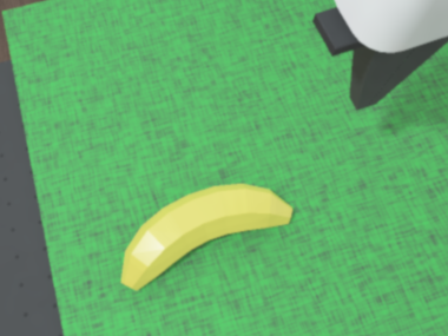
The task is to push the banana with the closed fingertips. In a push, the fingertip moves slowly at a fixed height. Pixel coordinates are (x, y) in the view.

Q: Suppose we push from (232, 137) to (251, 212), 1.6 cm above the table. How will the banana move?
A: It slides, and turns clockwise by about 20° (seen from above).
